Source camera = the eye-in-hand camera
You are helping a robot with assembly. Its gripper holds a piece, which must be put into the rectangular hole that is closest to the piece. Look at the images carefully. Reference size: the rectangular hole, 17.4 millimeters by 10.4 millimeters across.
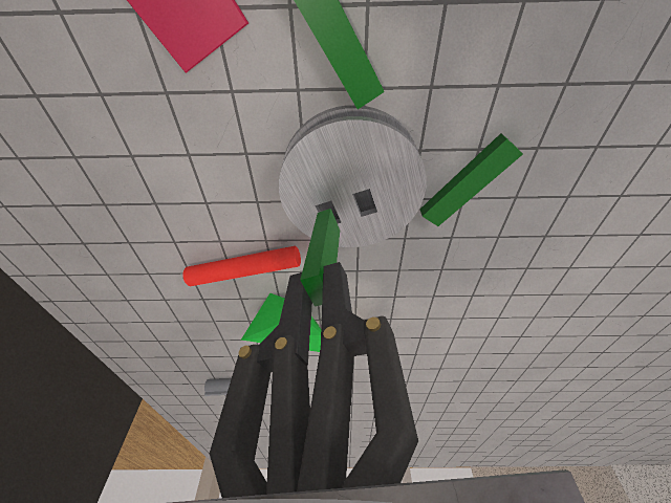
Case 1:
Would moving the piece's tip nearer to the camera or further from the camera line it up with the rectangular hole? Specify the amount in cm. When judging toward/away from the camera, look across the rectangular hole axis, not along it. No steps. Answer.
further, 0.04 cm
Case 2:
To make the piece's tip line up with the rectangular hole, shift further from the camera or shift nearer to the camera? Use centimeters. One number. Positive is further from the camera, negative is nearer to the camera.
0.04
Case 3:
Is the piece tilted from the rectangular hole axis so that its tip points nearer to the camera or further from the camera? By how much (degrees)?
further, 11°
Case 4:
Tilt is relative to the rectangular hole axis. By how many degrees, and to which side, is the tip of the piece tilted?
4° to the right
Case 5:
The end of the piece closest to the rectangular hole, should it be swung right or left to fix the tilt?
It should be swung left.
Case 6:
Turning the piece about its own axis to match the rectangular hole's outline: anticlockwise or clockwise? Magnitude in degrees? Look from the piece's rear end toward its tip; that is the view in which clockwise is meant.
clockwise, 1°
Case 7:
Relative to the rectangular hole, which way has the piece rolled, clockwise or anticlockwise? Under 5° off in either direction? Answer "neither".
neither
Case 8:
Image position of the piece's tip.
(328, 221)
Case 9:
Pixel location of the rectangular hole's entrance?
(328, 214)
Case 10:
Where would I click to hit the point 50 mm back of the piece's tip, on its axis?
(320, 271)
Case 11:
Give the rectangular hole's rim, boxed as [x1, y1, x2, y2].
[314, 200, 341, 227]
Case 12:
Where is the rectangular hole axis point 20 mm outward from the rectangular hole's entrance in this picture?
(327, 235)
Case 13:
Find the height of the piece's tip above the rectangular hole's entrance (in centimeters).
0.76 cm
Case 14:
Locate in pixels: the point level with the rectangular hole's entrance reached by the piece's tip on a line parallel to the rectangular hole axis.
(329, 213)
